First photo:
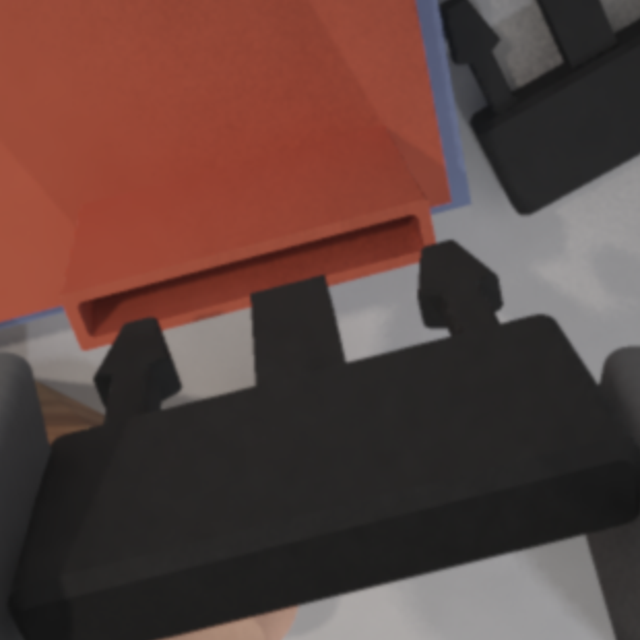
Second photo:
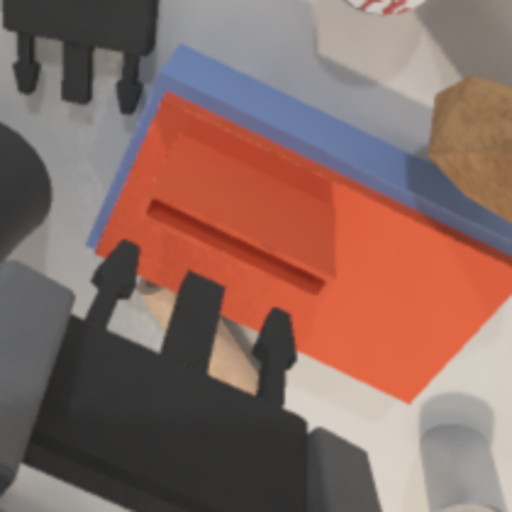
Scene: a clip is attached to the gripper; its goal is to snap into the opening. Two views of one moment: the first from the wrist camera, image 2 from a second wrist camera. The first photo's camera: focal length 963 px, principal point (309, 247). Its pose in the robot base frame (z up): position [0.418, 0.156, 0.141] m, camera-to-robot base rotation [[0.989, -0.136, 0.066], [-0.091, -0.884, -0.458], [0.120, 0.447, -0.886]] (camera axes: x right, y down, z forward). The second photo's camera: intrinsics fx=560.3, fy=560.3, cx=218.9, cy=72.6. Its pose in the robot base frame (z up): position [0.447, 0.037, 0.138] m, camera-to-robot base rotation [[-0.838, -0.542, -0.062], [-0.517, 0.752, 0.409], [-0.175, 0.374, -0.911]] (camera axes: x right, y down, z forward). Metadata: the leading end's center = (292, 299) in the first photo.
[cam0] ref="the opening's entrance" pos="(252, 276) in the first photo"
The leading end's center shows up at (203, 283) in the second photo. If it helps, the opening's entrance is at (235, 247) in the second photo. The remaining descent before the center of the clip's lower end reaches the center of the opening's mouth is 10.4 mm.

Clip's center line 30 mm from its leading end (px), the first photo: (321, 498)
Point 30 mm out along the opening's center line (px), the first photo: (277, 452)
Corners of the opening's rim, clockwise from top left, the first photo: (75, 303), (417, 212), (425, 250), (89, 338)
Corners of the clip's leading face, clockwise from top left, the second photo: (122, 237), (292, 313), (282, 327), (115, 252)
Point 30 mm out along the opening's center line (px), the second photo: (205, 379)
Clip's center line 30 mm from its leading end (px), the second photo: (160, 452)
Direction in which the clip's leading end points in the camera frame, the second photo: [0.17, -0.42, 0.89]
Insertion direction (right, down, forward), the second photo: [0.18, -0.37, 0.91]
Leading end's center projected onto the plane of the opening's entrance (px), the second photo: (213, 245)
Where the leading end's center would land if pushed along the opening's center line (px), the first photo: (282, 251)

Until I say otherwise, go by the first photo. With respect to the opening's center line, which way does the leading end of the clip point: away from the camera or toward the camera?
Away

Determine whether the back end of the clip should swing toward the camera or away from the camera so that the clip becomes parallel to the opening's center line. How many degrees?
Away, 3°

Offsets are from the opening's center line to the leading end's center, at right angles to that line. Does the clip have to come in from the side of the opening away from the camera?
No

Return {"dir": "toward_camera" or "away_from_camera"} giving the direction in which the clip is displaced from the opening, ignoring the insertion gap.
{"dir": "toward_camera"}

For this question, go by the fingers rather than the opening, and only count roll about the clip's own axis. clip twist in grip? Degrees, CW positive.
-13°

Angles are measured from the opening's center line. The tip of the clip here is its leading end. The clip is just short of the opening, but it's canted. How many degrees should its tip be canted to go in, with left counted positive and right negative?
+2°

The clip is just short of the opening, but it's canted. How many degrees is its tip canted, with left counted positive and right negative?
-2°

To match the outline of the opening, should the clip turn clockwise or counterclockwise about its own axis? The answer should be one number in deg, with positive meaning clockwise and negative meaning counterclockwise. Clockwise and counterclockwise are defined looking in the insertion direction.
0

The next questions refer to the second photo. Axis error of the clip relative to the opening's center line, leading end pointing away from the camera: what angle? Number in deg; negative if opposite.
-3

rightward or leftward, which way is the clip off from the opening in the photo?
leftward
